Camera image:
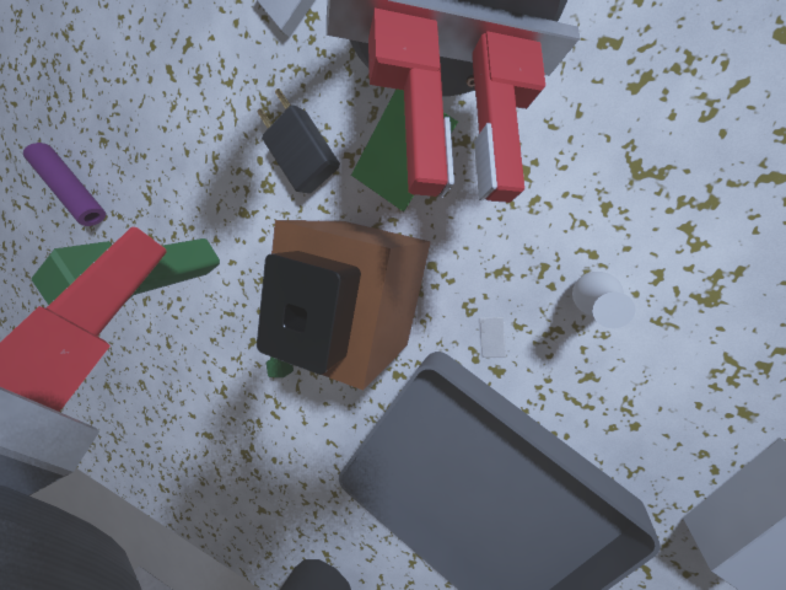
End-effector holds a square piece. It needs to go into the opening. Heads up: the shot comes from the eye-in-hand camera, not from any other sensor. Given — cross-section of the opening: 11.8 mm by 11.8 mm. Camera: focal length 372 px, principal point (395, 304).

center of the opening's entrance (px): (294, 318)
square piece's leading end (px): (206, 256)
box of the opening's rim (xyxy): [282, 303, 307, 333]
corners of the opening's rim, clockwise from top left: (285, 303), (307, 310), (303, 333), (282, 326)
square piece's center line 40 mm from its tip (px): (77, 285)
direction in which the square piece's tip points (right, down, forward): [0.35, -0.30, 0.89]
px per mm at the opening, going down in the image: 2.1
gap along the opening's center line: 43 mm
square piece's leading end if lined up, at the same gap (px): (224, 346)
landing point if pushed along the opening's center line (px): (282, 248)

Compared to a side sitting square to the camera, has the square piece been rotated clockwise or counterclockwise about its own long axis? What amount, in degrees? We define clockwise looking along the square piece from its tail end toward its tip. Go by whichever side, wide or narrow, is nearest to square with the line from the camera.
counterclockwise, 19°

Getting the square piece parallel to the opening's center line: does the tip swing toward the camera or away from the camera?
away
